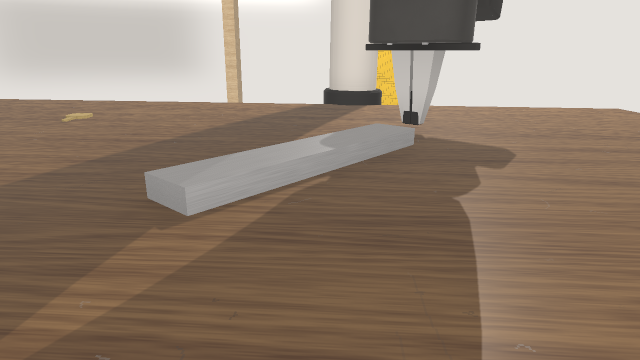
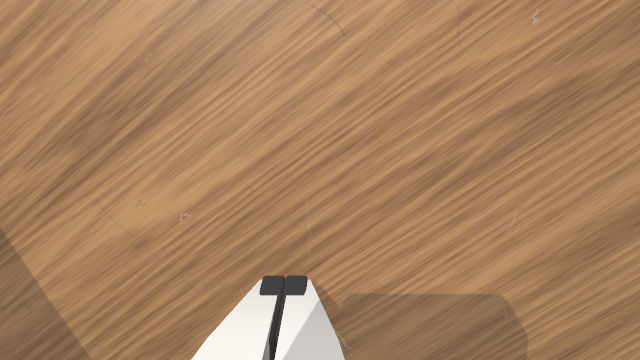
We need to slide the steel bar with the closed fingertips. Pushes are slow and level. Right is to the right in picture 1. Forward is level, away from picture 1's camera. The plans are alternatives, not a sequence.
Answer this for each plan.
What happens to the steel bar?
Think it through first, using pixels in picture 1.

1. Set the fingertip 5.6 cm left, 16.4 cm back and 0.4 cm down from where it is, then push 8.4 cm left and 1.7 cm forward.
Center of mass: (312, 155)
Path: (374, 176) to (230, 167)
Looking along the push, its line passes 3.5 cm left of the center of mass.
Pushing on the left turns it clockwise.
Answer: It slides, and turns clockwise by about 25° (seen from above).

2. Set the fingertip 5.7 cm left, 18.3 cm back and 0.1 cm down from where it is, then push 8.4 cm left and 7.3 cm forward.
Center of mass: (312, 155)
Path: (378, 183) to (240, 150)
Looking along the push, its line passes 2.5 cm left of the center of mass.
Pushing on the left turns it clockwise.
Answer: It slides, and turns clockwise by about 35° (seen from above).
